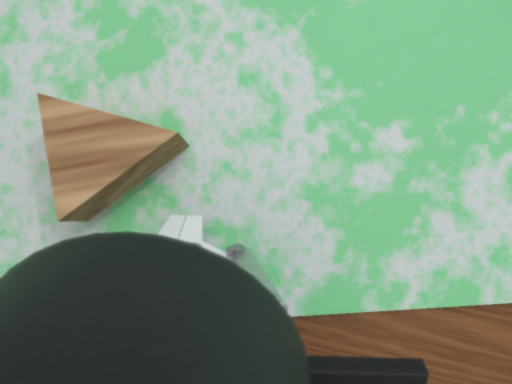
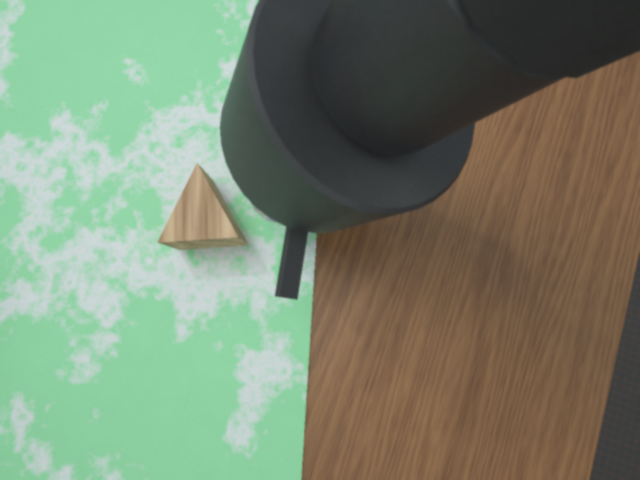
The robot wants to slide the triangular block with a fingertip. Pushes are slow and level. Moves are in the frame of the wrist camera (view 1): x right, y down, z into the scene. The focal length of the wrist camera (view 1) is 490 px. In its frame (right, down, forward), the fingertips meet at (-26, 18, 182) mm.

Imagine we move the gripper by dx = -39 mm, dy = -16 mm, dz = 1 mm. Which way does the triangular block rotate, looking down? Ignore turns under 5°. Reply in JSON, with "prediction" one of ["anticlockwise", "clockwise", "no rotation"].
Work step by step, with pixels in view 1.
The push goes from (186, 239) to (84, 196).
In view 1, it goes mostly left.
The center of mass is at (104, 154). Projected to the push's height, it's at (112, 157).
The push's line passes below the center of mass.
Pushing left, below the center of mass, turns it clockwise.
Answer: {"prediction": "clockwise"}
